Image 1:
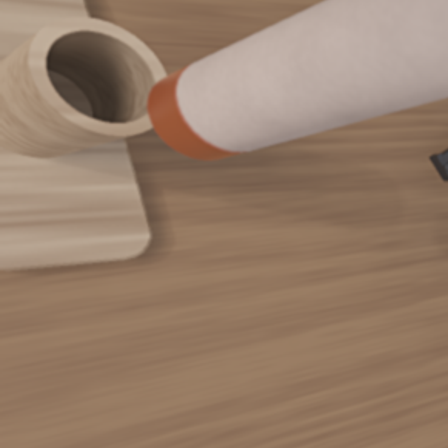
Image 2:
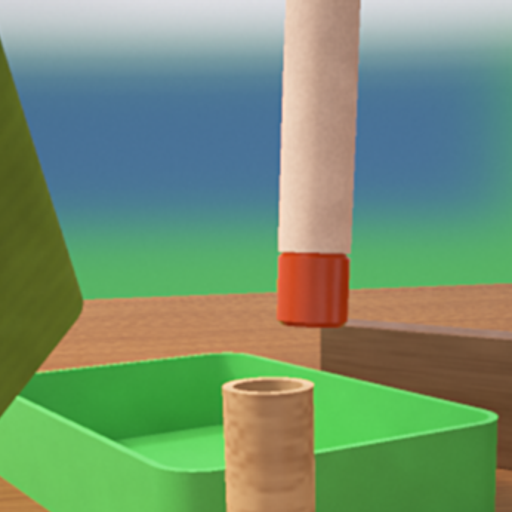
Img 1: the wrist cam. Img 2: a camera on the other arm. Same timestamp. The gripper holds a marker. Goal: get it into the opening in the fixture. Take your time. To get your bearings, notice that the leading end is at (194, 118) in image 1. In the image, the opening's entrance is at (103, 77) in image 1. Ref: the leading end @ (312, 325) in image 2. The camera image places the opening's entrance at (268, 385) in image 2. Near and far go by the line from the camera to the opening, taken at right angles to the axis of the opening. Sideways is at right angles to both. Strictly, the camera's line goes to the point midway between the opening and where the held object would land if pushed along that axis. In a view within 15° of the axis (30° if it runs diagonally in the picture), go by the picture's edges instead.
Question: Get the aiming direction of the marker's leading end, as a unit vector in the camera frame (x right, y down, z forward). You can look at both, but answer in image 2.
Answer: [-0.03, 0.98, 0.18]

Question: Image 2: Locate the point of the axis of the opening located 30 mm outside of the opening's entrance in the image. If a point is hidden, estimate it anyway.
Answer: (264, 229)

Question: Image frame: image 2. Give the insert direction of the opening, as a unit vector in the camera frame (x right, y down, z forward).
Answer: [0.02, 0.97, 0.24]

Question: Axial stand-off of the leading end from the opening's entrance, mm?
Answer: 12.3 mm

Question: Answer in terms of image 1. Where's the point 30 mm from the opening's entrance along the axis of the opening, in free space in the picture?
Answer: (159, 50)

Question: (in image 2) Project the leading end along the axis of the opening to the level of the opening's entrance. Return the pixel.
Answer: (312, 390)

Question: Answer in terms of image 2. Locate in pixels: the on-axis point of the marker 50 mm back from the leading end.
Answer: (321, 45)

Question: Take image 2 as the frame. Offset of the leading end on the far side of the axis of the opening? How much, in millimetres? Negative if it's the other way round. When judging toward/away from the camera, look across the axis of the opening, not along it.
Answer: -5.9

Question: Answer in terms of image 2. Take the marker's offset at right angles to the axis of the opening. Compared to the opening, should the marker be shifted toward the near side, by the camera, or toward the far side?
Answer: Toward the far side, 5.9 mm.

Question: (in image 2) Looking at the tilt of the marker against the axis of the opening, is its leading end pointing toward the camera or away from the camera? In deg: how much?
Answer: Toward, 3°

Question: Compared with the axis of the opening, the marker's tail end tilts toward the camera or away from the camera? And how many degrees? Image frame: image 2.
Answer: Away, 3°

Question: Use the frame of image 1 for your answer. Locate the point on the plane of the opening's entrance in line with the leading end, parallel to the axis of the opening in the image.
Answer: (171, 125)

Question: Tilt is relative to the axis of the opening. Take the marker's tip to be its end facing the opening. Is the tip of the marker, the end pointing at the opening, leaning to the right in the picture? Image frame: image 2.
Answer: No

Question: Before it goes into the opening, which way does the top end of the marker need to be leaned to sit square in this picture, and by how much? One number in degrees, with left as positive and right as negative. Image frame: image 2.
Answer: 3°

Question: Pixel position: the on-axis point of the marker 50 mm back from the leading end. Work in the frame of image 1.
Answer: (350, 62)
